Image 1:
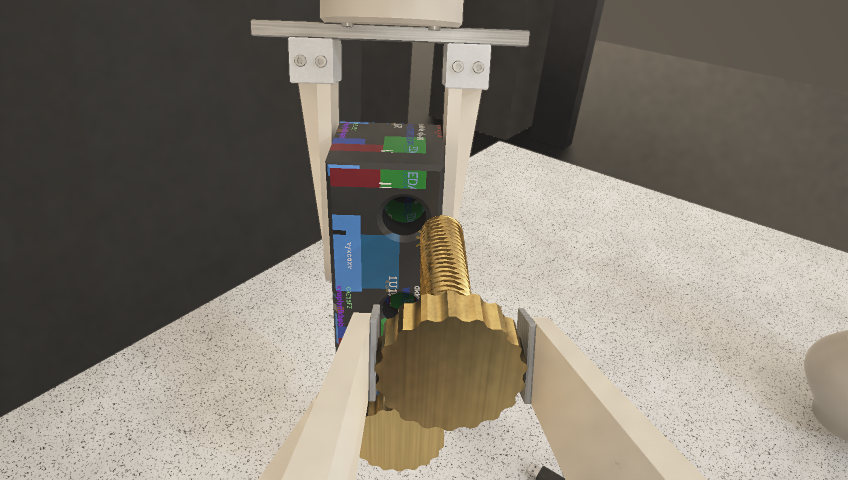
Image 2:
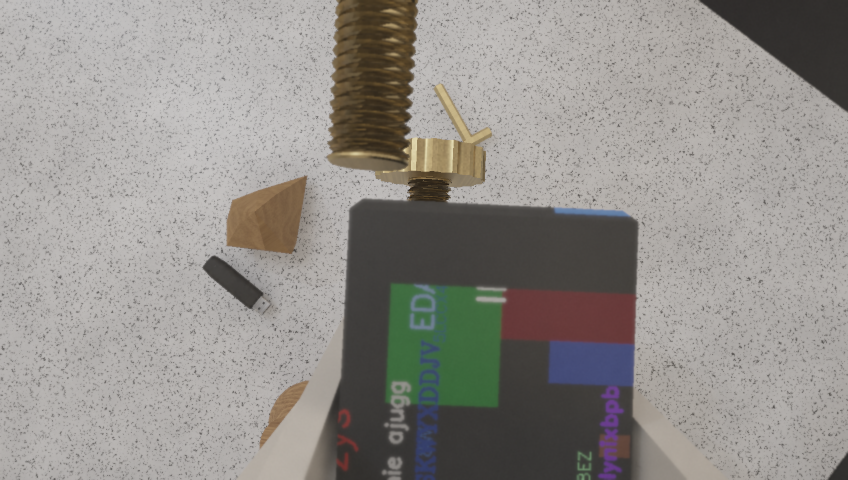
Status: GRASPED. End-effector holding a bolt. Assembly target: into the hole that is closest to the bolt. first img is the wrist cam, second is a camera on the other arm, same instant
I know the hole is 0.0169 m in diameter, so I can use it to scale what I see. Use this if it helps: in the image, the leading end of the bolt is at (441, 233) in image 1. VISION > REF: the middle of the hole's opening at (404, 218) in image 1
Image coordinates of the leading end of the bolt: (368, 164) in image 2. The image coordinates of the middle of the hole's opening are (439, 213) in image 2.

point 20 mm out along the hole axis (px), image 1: (403, 245)
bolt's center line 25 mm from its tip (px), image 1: (444, 270)
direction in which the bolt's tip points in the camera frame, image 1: [0.00, -0.50, 0.87]
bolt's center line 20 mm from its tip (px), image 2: (374, 60)
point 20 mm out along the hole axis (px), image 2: (444, 108)
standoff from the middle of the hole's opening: 8.7 mm
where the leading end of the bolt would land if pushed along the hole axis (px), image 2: (365, 210)
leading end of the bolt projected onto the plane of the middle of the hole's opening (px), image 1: (440, 221)

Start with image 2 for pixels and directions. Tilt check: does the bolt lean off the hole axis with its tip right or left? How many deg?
left, 1°

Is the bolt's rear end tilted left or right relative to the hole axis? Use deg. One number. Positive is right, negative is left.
1

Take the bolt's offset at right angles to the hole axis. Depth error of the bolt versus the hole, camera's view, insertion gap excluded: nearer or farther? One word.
farther

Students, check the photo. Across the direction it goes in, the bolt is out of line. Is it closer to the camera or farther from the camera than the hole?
Farther

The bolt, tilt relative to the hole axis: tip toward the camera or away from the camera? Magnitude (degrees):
0°

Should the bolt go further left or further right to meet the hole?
right

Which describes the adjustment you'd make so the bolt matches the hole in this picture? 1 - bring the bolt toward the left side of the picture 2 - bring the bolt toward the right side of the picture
2

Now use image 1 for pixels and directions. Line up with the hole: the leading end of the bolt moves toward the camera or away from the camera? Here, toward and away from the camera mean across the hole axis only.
toward

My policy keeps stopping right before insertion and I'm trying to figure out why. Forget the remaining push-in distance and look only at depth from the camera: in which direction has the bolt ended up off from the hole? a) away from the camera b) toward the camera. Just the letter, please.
a

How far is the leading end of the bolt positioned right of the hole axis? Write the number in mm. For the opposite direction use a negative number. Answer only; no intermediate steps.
13.9

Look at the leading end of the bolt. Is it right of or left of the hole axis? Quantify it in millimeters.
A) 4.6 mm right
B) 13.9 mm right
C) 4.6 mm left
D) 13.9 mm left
B

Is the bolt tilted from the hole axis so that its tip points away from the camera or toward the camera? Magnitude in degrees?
0°
